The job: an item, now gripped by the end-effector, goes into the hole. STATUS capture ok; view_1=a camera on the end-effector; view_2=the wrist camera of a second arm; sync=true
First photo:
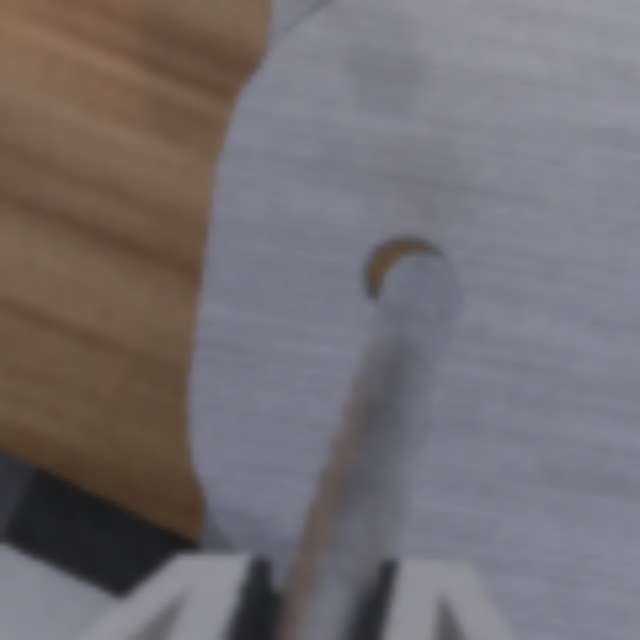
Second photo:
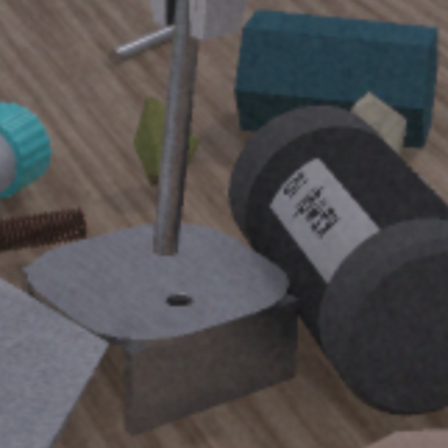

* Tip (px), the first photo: [423, 292]
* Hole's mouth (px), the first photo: [407, 283]
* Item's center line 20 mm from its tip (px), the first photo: [388, 410]
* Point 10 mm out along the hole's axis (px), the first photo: [398, 325]
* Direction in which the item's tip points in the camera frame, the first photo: [0.03, -0.44, 0.90]
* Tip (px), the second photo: [165, 250]
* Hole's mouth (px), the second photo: [179, 299]
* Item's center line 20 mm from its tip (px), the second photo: [174, 156]
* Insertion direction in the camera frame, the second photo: [-0.09, 0.93, 0.36]
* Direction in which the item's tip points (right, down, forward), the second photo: [-0.17, 0.93, 0.33]
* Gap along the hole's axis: 0.011 m
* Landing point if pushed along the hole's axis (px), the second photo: [165, 300]
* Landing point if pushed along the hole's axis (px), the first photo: [431, 247]

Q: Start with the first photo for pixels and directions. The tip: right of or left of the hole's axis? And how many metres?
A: 0.002 m right

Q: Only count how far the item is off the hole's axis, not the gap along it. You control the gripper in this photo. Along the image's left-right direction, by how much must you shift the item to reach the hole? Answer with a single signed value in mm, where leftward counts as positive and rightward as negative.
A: +2 mm

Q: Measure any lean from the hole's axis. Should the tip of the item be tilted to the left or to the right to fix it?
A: The tip should be tilted to the left.

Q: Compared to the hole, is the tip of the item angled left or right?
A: Right.

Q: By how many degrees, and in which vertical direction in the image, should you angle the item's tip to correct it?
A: 4° down

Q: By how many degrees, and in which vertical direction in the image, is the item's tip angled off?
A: 4° up

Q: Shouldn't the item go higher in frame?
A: No

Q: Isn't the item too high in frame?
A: Yes

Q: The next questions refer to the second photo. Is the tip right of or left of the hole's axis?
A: Left
